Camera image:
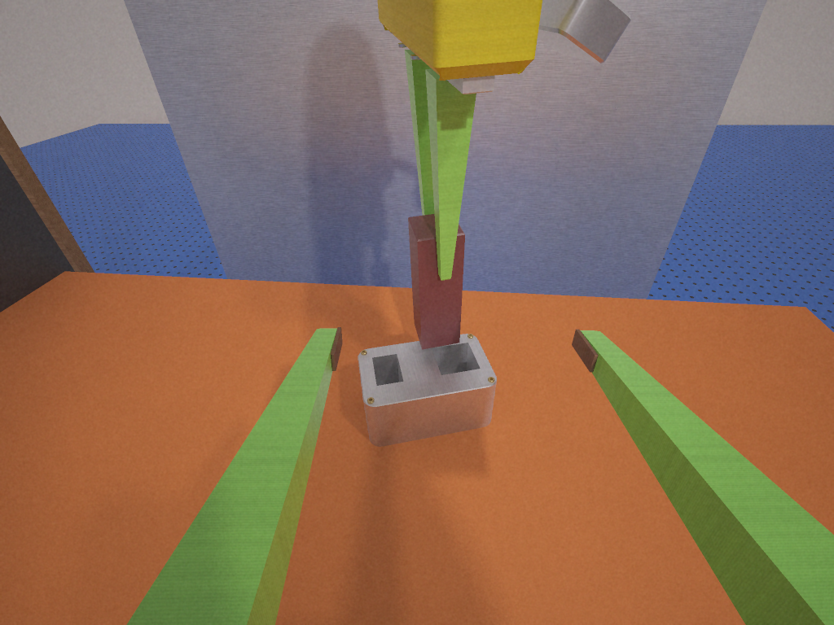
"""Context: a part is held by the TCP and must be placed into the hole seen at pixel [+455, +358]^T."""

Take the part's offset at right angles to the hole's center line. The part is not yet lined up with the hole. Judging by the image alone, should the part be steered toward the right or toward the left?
Toward the right
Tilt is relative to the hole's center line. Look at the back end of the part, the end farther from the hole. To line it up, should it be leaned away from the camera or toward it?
Away
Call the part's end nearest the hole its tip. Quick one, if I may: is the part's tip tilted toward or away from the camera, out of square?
Away
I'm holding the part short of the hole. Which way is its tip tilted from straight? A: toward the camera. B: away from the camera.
B
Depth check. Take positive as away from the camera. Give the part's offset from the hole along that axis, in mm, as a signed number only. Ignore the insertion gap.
+17.2
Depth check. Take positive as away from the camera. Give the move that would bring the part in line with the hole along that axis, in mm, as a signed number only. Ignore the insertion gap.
-17.2
